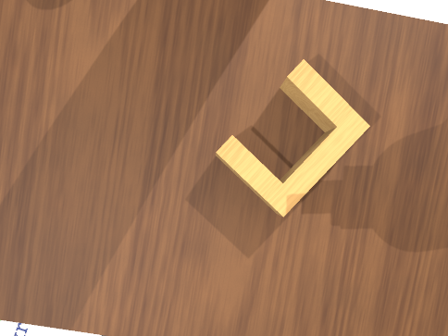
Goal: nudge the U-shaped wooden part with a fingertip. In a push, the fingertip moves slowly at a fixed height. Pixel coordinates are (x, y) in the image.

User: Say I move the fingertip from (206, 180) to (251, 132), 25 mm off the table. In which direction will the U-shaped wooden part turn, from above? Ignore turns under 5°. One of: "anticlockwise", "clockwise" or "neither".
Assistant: clockwise
